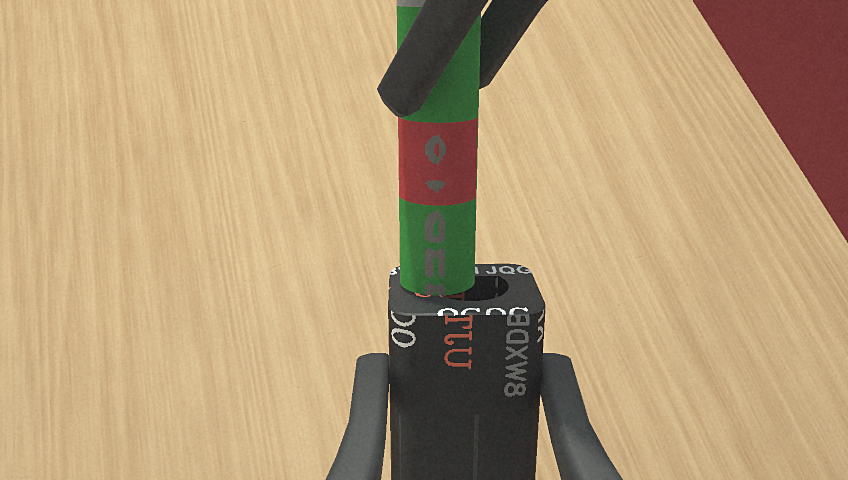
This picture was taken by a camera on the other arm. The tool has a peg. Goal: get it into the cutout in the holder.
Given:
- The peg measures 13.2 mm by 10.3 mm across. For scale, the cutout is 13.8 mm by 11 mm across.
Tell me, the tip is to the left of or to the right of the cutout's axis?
left

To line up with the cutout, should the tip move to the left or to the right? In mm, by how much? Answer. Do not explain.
right, 6 mm

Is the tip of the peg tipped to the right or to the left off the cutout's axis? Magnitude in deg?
0°

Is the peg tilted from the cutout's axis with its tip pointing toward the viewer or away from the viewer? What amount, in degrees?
0°

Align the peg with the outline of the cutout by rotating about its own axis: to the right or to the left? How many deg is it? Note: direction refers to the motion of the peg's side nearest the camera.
left, 39°

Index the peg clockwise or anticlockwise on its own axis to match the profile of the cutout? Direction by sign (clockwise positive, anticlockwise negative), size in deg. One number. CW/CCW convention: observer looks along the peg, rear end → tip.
39

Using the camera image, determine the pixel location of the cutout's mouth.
[469, 284]

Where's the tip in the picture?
[437, 280]

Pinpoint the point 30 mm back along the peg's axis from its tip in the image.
[438, 109]

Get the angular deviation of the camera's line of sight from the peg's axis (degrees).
67°

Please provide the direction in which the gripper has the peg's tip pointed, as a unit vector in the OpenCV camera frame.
[0.00, 0.94, 0.33]

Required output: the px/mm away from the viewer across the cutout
2.2

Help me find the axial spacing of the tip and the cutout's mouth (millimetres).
1 mm

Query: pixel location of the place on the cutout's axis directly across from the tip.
[469, 281]

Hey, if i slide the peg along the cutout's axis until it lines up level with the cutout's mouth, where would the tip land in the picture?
[437, 284]

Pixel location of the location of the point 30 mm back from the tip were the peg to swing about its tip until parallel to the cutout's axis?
[438, 109]
